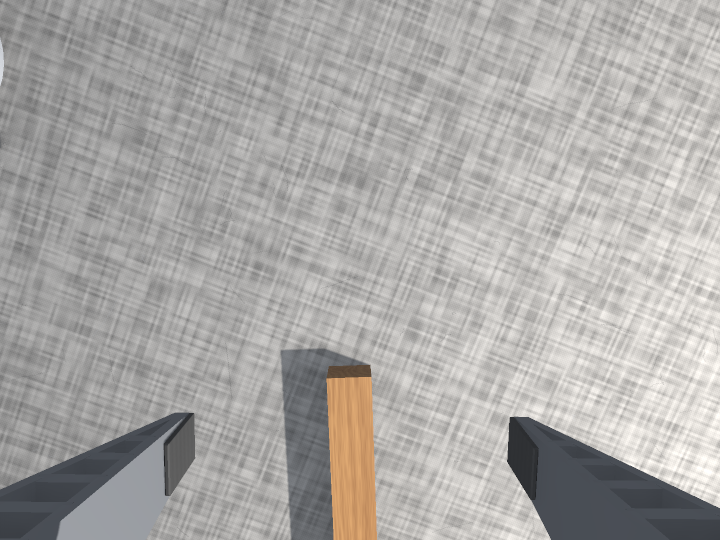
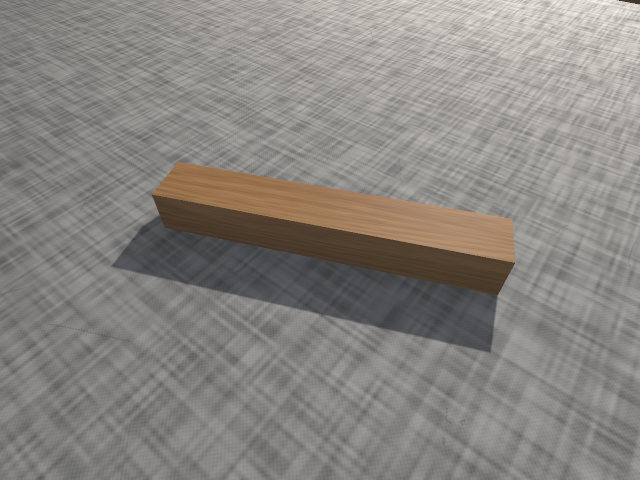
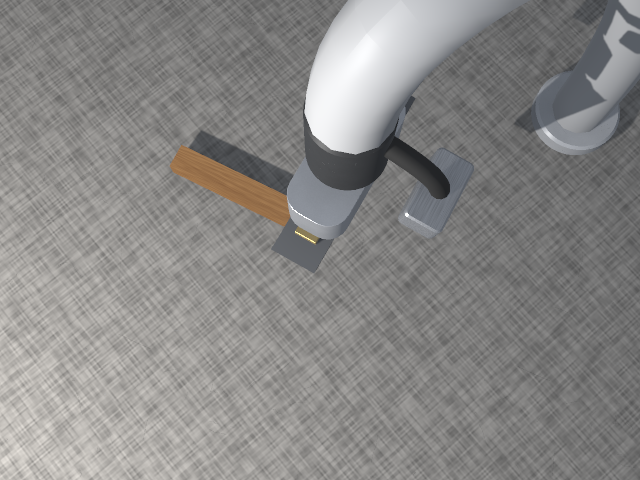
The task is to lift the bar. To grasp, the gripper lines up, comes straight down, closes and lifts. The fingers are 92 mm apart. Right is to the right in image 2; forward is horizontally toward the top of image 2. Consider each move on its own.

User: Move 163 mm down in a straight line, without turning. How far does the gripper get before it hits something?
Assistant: About 155 mm

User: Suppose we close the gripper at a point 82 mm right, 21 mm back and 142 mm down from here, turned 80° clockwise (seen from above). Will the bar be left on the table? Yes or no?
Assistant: Yes

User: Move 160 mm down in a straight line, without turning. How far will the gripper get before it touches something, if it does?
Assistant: About 155 mm

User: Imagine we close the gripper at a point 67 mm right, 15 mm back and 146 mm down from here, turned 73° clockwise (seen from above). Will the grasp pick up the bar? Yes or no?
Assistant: No

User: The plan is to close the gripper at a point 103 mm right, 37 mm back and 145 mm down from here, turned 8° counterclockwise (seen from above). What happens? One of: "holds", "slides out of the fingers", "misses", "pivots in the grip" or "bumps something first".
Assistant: holds

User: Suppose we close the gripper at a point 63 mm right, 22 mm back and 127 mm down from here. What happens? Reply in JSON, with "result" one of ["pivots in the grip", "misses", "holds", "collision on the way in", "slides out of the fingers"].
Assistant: {"result": "misses"}

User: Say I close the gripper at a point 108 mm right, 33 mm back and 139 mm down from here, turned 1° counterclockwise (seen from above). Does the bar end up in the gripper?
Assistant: Yes

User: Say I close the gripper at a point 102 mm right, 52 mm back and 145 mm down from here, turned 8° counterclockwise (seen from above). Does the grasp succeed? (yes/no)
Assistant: yes

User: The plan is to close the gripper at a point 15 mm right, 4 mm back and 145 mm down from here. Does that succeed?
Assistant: No.

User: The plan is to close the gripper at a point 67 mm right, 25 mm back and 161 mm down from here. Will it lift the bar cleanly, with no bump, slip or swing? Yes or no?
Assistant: No
